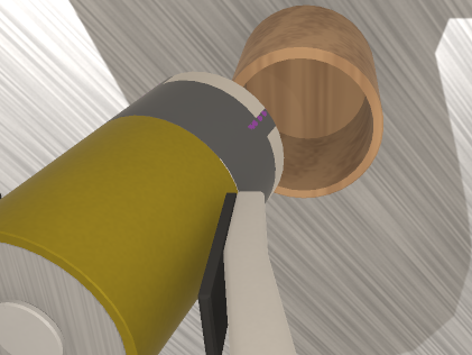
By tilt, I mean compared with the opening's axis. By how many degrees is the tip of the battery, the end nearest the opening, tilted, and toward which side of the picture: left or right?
15° to the right

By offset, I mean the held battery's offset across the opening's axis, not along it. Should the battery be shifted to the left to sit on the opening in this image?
No

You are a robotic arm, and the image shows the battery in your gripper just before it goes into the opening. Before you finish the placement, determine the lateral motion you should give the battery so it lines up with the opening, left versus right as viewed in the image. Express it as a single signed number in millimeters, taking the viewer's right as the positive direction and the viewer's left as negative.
+18.9 mm

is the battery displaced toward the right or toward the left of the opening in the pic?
toward the left

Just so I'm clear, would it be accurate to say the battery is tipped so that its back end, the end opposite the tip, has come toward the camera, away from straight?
No

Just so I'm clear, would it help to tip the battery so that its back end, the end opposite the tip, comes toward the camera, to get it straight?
Yes

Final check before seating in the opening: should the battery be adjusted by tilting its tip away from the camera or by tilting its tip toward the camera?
It should be adjusted by tilting its tip 5° away from the camera.
